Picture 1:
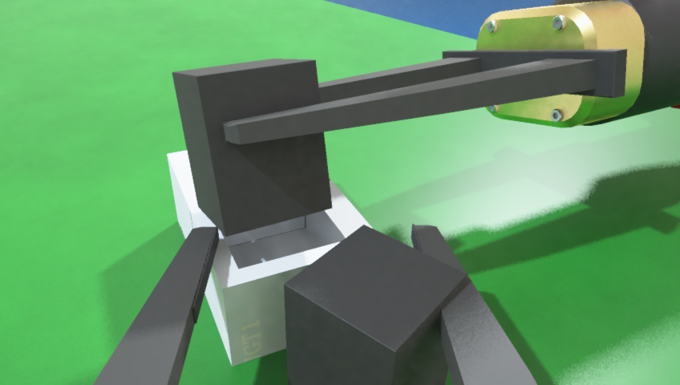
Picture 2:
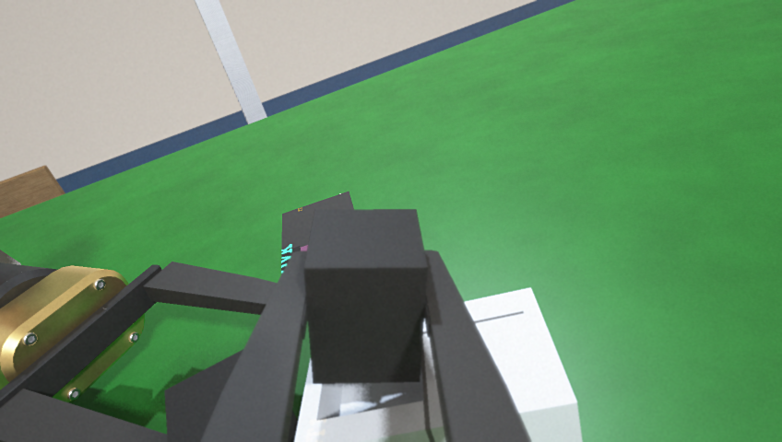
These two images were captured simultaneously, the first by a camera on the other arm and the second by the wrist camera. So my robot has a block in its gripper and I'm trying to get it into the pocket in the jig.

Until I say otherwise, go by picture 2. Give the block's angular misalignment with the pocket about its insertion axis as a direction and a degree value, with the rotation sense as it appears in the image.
anticlockwise 3 deg

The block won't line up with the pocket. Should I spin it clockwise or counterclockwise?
Spin it 3° clockwise.

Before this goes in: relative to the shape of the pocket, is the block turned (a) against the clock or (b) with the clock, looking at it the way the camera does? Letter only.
a

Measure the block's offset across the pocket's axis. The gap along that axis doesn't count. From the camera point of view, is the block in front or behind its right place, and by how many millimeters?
Behind, 4 mm

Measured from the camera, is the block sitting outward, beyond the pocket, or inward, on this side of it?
Outward

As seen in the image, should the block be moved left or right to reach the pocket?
Left

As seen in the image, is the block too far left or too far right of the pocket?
Too far right

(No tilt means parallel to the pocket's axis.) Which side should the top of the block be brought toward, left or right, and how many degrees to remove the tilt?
Left, 16°

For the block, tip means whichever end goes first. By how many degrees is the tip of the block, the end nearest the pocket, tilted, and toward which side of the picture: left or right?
16° to the left
